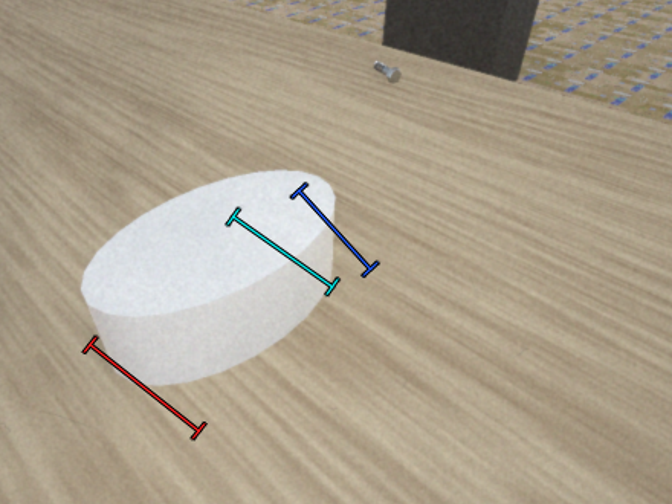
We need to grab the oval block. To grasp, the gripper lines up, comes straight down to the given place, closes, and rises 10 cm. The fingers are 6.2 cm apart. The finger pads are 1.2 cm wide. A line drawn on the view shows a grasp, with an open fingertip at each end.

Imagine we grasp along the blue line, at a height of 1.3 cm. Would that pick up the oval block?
No.
